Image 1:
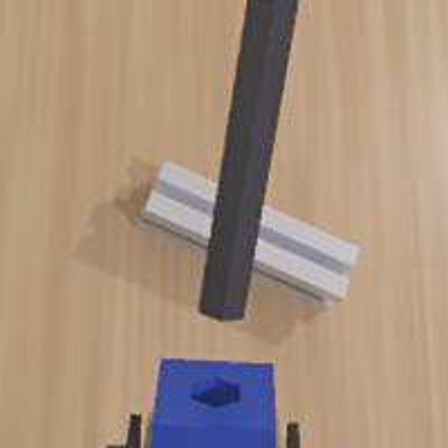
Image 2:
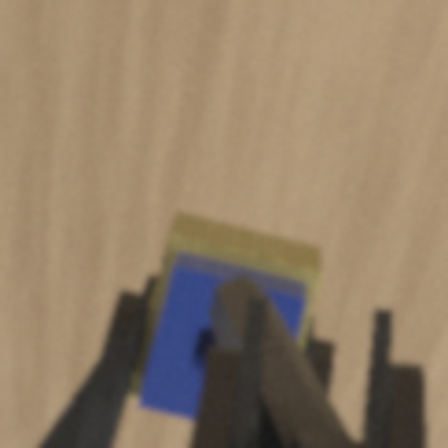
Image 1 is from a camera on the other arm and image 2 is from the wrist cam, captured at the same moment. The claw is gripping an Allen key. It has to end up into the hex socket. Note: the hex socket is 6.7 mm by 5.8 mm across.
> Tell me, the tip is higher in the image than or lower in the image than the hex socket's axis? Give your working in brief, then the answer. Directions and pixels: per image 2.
Tip at [238, 305], hex socket at [222, 352]
Gap along the axis ≈ 7.0 mm
Pushed straight in, it lands at [240, 290]
Its miss has a component of 62.0 px toward the top of the picture
Scale that way ≈ 9.88 px/mm
Offset = 62.0 / 9.88 = 6.3 mm
So: Higher
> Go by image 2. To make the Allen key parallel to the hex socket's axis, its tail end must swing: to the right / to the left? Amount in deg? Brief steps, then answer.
Tip at [238, 305]
30 mm back along its center line: [273, 378]
If it were straight, that would be at [231, 383]
The difference has a component of 42.4 px to the right
At about 12.46 px/mm, that's 42.4 / 12.46 = 3.4 mm
Its tail end leans asin(3.4 / 30) = 7° that way, so its tip points to the left
So: Left, 7°
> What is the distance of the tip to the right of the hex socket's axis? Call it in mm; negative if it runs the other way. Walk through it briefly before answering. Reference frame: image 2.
Tip at [238, 305], hex socket at [222, 352]
Gap along the axis ≈ 7.0 mm
Pushed straight in, it lands at [240, 290]
Its miss has a component of 17.6 px to the right
Scale that way ≈ 9.92 px/mm
Offset = 17.6 / 9.92 = 1.8 mm
So: +1.8
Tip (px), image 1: [220, 312]
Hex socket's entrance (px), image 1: [215, 392]
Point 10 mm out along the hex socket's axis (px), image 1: [219, 314]
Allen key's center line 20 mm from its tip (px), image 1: [247, 153]
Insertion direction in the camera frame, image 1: [-0.03, 0.94, 0.34]
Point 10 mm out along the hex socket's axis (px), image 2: [219, 377]
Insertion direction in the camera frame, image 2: [-0.02, 0.02, 1.00]
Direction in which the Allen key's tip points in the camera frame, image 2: [-0.13, 0.03, 0.99]
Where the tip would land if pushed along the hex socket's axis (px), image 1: [218, 364]
